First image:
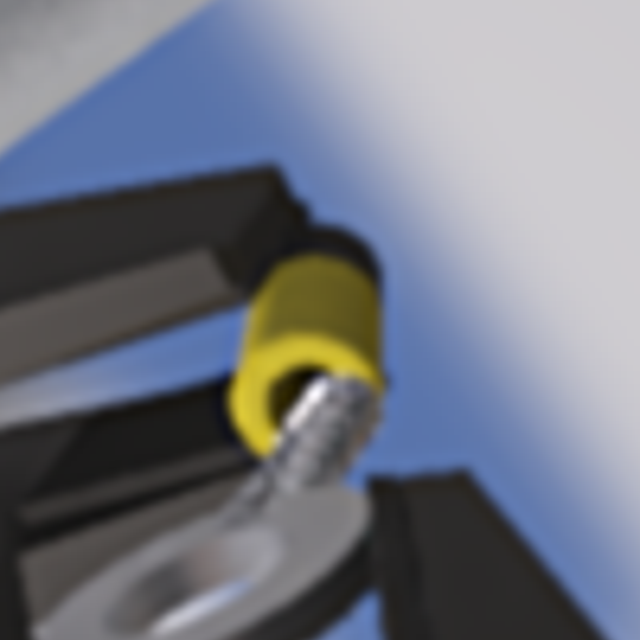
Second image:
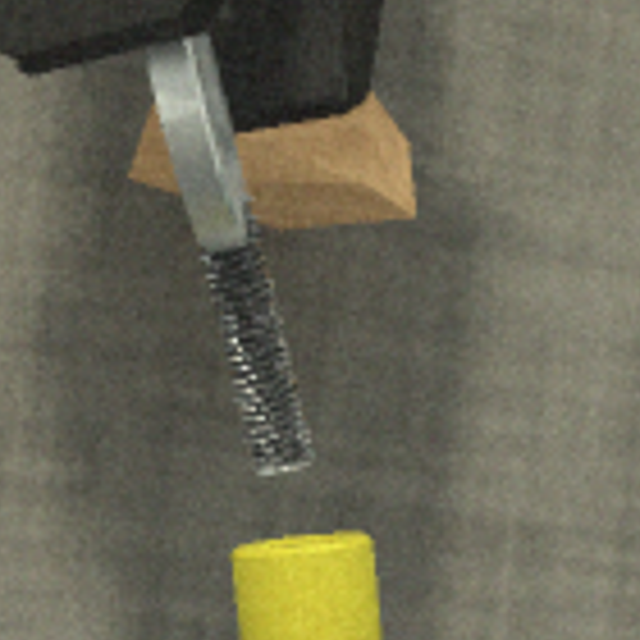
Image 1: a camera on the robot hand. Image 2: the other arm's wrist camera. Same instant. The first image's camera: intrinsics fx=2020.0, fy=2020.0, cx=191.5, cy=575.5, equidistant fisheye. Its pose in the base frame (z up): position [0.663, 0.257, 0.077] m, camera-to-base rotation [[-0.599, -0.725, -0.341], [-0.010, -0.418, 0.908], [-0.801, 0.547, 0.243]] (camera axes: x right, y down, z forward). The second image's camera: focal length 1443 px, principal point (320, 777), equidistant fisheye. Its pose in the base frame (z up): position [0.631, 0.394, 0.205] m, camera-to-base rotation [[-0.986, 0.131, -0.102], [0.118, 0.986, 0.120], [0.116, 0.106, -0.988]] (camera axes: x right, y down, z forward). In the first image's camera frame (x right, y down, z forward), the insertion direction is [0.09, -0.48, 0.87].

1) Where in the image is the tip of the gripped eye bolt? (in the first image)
(350, 405)

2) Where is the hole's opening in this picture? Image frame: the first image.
(308, 403)

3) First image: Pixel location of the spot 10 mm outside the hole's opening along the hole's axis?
(302, 466)

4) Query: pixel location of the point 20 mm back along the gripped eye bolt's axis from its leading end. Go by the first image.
(252, 540)

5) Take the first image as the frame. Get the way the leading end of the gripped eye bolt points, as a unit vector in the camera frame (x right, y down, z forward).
[0.35, -0.47, 0.81]

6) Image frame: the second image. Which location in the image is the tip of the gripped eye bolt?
(284, 465)

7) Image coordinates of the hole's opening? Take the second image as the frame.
(301, 541)

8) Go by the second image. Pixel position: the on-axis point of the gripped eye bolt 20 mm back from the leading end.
(222, 212)

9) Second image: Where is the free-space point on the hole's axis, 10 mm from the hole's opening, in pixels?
(286, 407)

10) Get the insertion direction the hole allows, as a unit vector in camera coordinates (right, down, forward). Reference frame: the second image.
[0.10, 0.96, 0.24]

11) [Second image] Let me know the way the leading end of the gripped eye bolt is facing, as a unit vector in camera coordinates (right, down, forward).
[0.22, 0.86, 0.46]

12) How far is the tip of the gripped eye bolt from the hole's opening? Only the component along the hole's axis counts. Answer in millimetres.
5.7 mm

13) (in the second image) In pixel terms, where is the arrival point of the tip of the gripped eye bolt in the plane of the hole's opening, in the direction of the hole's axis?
(292, 538)

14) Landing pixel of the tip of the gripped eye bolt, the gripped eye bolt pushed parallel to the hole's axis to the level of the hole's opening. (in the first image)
(352, 372)

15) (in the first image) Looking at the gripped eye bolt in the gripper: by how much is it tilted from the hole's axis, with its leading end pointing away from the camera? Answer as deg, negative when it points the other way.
-1

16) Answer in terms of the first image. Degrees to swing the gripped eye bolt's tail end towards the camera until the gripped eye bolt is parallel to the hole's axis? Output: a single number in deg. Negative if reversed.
1

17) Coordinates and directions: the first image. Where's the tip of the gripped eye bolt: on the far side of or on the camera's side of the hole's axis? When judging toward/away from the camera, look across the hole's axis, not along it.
camera's side

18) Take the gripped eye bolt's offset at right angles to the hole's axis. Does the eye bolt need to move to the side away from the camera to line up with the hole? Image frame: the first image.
Yes

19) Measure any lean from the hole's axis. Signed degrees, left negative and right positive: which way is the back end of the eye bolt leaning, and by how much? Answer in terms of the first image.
-15°
